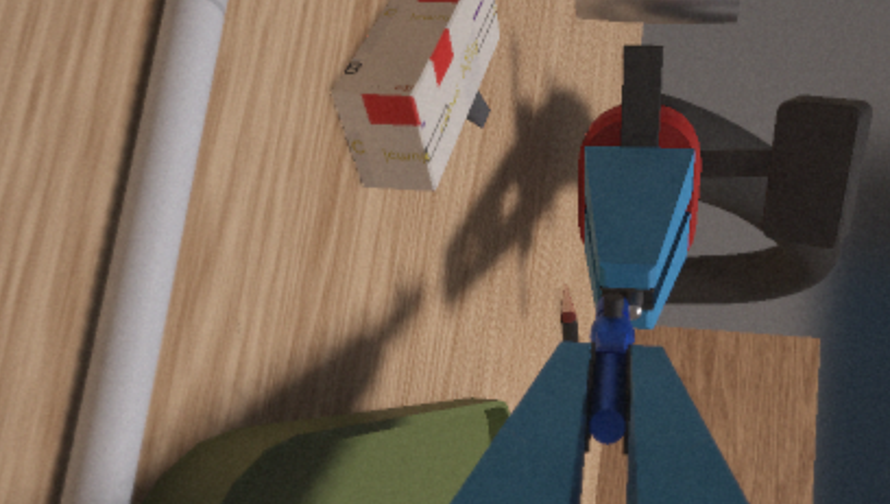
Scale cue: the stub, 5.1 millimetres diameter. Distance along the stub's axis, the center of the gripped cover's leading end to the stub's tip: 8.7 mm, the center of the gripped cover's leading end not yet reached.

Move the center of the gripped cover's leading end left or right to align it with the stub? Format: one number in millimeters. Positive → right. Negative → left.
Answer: 6.0

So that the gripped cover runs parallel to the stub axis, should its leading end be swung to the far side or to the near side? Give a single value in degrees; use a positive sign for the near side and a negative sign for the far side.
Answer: 3.7

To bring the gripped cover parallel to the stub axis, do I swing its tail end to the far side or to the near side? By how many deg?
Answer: 3.7° to the far side

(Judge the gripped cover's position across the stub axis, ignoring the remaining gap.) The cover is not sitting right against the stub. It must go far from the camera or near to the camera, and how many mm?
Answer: Far from the camera, by 5.3 mm.

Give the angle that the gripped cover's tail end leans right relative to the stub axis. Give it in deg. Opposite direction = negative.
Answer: 2.2

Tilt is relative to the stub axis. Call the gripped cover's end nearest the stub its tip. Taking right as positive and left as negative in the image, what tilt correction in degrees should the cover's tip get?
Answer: 2.2°
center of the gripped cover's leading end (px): (613, 308)
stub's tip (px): (632, 314)
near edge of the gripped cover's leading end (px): (614, 293)
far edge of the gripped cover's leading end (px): (611, 323)
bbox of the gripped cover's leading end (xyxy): [596, 293, 629, 323]
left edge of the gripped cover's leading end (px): (596, 307)
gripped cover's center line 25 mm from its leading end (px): (611, 346)
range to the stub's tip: 21.7 cm
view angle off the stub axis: 26.5°
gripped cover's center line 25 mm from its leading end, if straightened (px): (607, 351)
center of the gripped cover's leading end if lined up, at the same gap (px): (631, 327)
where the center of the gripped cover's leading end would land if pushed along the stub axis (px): (614, 295)
